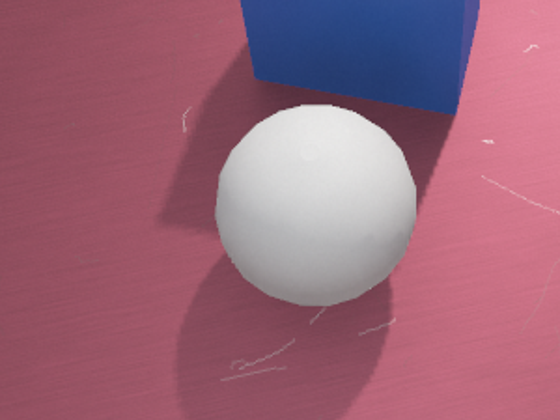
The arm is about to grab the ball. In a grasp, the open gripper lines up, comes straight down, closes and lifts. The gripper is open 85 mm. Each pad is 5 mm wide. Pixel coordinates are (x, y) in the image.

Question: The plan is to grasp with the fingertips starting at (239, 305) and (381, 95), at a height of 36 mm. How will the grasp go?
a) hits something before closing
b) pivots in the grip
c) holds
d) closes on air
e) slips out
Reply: c
